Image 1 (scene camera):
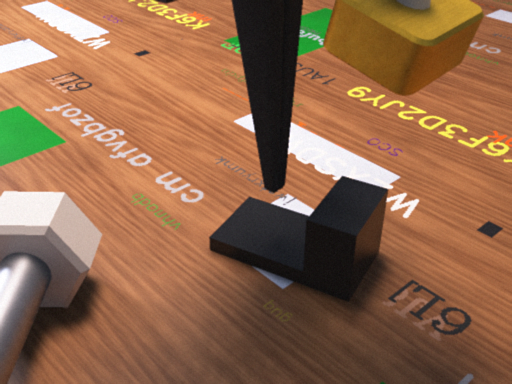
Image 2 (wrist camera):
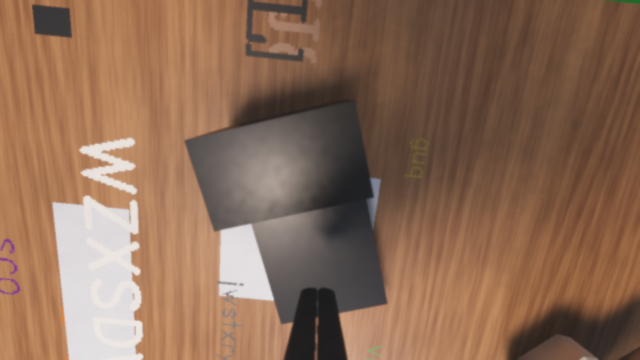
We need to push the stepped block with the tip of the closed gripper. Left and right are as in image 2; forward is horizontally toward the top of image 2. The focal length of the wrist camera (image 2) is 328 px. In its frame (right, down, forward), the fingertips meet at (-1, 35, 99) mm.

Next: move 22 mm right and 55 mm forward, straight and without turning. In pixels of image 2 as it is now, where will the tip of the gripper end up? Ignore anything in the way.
(403, 108)

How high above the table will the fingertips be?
37 mm

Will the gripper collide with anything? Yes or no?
Yes
